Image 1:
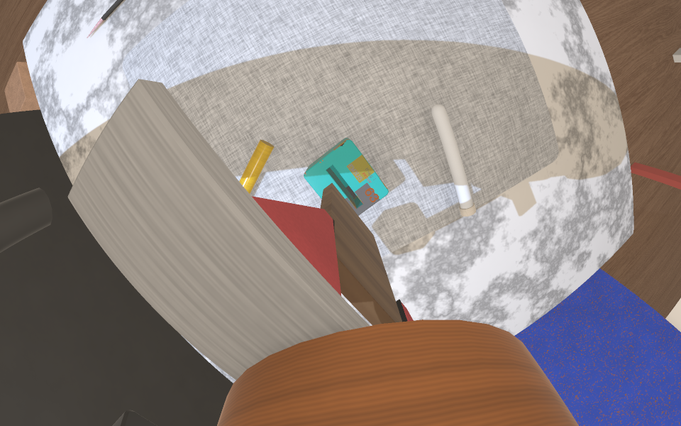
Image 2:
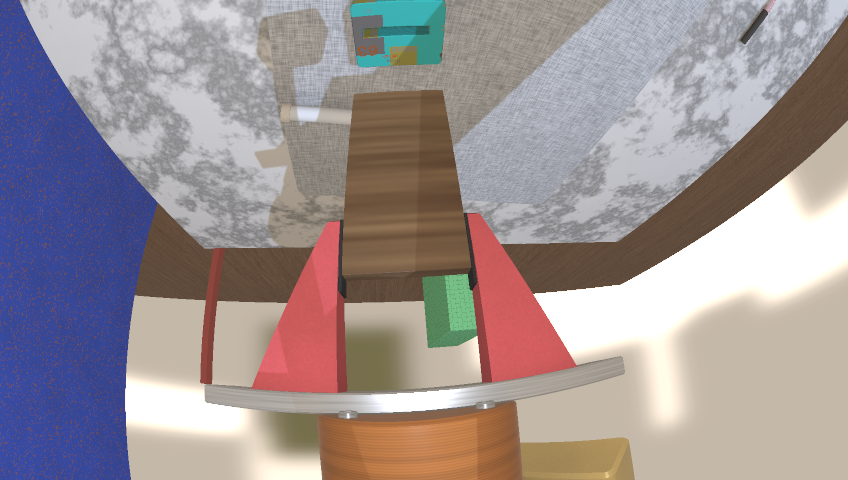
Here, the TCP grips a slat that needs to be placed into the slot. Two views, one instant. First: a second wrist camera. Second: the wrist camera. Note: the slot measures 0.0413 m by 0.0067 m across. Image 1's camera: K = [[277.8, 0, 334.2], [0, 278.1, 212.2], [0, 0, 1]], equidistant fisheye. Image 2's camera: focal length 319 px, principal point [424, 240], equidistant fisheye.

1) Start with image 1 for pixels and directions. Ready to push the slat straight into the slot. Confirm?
Yes. It's lined up and straight, so guide it straight in.

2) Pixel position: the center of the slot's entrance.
[344, 187]

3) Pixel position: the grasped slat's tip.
[349, 213]

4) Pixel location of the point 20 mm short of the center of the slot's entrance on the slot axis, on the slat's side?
[345, 193]

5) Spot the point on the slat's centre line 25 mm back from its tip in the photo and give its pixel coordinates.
[351, 228]

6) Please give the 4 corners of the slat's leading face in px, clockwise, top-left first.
[323, 189], [332, 182], [373, 235], [365, 241]

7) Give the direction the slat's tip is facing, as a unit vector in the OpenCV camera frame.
[0.00, -0.31, 0.95]

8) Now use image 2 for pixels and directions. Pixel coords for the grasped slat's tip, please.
[398, 96]

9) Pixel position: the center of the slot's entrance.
[396, 31]

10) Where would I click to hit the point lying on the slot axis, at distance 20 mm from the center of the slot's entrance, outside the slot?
[396, 46]

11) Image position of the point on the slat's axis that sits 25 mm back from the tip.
[399, 133]

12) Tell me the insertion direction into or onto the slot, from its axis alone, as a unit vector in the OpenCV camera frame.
[-0.08, -0.90, 0.42]

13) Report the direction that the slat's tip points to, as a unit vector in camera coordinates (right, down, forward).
[-0.07, -0.90, 0.42]

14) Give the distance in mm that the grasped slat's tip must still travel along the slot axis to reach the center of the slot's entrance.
67.5 mm

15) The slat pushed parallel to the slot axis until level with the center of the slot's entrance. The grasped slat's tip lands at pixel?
[396, 31]

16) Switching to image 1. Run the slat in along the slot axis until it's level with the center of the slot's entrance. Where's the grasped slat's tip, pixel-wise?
[345, 187]
